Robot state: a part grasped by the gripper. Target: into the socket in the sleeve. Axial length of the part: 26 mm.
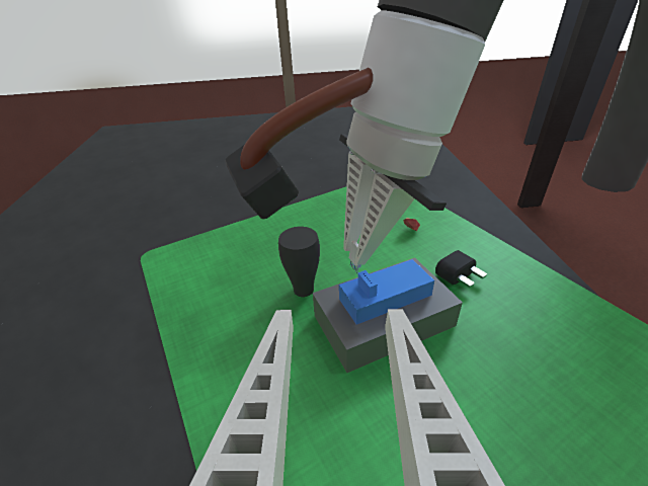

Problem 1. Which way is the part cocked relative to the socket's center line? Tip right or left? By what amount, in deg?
7.0 degrees left

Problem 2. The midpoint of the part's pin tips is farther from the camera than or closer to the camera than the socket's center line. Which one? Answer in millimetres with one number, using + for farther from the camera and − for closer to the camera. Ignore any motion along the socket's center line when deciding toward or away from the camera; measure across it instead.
11.2

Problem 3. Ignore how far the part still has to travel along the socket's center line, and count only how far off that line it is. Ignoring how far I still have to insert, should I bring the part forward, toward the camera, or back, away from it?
I should bring it forward.

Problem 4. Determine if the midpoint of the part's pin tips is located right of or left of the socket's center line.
left

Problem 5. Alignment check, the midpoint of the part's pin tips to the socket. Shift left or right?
right

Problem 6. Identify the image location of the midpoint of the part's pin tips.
[353, 269]

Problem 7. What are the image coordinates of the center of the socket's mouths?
[367, 278]

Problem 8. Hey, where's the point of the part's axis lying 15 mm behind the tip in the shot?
[355, 255]

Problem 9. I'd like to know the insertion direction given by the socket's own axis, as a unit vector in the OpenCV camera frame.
[0.04, 0.80, 0.60]

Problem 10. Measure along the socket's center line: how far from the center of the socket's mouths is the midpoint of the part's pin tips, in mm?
0.4 mm

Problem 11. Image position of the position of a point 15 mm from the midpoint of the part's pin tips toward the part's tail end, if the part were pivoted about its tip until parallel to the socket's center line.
[353, 256]
